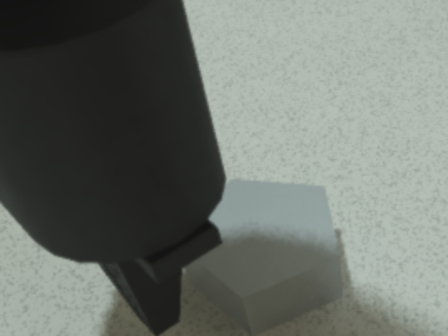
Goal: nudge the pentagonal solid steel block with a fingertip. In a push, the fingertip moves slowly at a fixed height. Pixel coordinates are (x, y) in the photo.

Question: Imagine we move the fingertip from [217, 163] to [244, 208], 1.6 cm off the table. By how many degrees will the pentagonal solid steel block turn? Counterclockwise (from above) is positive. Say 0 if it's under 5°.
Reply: 0
